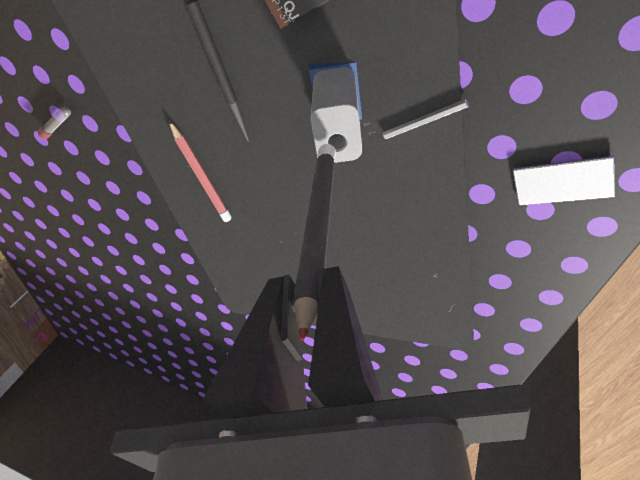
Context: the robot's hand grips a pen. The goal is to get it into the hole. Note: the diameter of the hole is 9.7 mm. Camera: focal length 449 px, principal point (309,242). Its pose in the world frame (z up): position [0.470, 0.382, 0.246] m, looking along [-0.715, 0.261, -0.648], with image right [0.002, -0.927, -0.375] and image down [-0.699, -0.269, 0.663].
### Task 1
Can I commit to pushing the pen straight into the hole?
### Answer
Not yet. Tilt the pen's tail end 2 degrees to the right and 8 degrees further from the camera, pivoting on its leading end. Shift the pen 5.2 mm to the right and 2.4 mm nearer to the camera. Then push it straight in.
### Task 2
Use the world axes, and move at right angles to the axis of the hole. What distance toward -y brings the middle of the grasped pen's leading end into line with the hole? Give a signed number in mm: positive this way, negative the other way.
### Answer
4.8
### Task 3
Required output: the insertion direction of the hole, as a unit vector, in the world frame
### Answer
[-0.06, 0.34, -0.94]
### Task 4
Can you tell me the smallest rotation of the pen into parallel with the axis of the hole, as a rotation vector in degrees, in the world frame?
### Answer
[3, -7, -3]
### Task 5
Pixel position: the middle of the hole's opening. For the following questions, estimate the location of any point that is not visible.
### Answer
(336,142)
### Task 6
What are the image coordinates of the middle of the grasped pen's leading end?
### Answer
(326,151)
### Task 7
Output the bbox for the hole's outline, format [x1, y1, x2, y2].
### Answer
[327, 134, 346, 150]
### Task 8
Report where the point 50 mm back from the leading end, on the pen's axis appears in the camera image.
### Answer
(321,196)
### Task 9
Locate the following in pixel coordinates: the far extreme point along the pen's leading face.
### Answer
(326,157)
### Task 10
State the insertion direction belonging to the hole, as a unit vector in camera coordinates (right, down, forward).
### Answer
[0.04, -0.67, 0.74]
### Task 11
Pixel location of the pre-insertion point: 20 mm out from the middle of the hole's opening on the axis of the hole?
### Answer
(337,162)
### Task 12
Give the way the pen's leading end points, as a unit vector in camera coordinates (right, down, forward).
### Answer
[0.08, -0.56, 0.82]
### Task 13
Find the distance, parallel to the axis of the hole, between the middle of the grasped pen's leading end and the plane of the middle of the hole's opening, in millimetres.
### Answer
4.8 mm
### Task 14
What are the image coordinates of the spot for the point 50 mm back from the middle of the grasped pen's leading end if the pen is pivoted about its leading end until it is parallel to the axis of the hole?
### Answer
(325,209)
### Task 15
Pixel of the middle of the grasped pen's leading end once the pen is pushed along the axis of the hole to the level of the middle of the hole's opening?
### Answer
(327,146)
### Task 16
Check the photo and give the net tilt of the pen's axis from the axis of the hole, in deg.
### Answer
8 degrees
